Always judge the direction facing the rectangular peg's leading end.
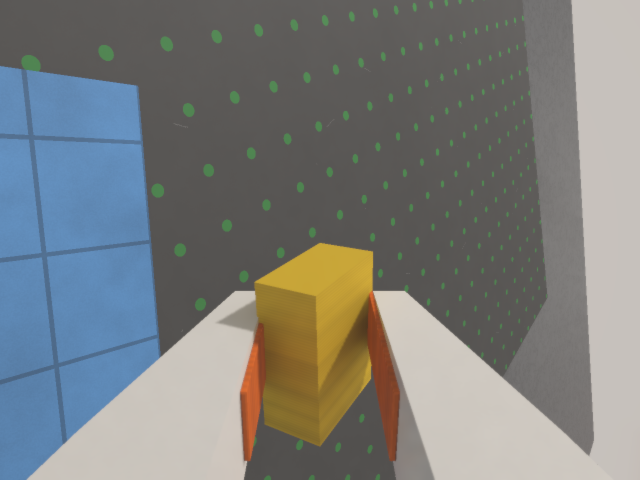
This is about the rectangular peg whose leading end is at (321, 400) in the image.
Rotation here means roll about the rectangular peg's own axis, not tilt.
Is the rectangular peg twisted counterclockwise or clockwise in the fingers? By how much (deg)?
counterclockwise, 29°
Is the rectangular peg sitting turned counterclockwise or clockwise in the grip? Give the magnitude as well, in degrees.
counterclockwise, 29°
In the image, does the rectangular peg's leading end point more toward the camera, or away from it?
away
